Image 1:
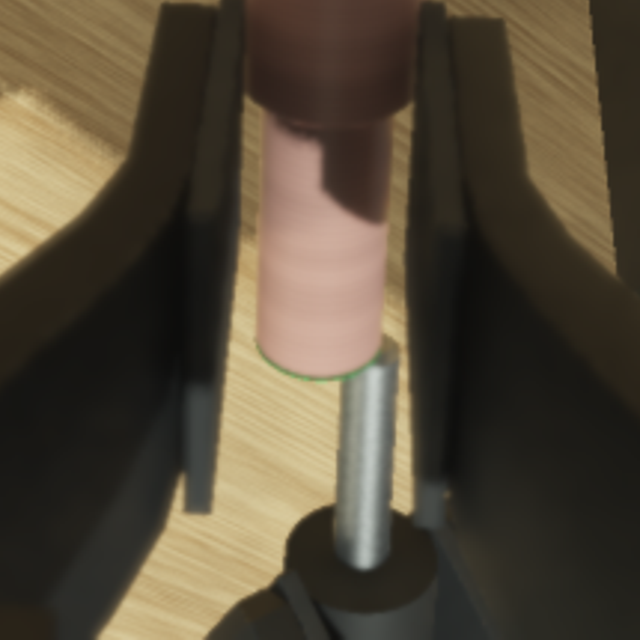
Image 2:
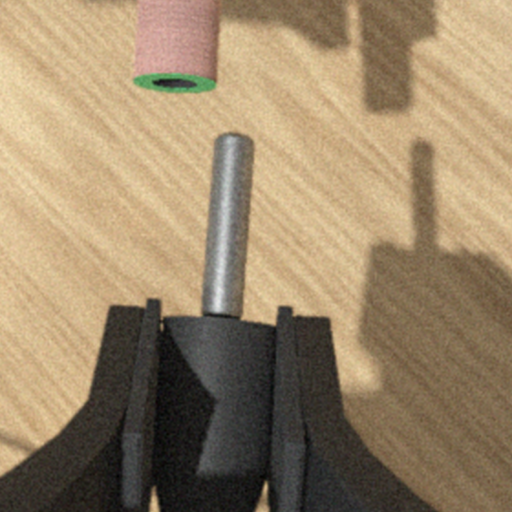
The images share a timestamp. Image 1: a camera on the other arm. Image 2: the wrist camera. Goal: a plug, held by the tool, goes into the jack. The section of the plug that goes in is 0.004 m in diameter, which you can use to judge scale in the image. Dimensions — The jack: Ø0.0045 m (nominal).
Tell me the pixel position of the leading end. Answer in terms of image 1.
[371, 341]

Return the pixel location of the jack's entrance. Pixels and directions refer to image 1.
[318, 337]

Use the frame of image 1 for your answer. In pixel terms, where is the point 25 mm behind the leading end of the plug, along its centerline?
[356, 633]

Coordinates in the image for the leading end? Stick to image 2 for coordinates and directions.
[235, 135]

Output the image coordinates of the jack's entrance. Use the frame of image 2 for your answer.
[174, 83]

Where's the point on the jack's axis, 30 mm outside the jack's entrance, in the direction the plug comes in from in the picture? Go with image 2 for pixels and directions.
[156, 402]

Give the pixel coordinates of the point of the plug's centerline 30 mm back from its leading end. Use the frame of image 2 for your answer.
[210, 454]

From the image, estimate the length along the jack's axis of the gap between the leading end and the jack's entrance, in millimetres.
4 mm

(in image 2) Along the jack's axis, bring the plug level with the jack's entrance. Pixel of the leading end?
[237, 91]

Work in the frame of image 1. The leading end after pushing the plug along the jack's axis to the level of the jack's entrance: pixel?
[374, 288]

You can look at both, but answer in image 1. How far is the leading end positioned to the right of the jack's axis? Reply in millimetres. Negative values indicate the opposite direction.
4

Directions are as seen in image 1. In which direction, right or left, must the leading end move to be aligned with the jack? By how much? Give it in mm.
left, 4 mm

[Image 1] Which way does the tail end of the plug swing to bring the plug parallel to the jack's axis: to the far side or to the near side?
far side

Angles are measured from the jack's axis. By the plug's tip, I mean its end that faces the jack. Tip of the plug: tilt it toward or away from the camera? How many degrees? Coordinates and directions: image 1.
Toward, 3.0°

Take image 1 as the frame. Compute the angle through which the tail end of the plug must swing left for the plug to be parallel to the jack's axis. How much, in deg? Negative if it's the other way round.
0.2

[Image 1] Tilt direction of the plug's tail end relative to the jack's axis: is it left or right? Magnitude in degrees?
right, 0.2°

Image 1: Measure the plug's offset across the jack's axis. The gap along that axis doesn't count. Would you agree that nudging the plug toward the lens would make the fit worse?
No

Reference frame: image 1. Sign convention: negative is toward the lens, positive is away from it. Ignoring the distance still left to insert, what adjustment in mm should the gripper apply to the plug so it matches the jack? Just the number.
-5

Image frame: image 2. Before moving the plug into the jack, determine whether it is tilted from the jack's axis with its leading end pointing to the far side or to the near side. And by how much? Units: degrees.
far side, 2.5°
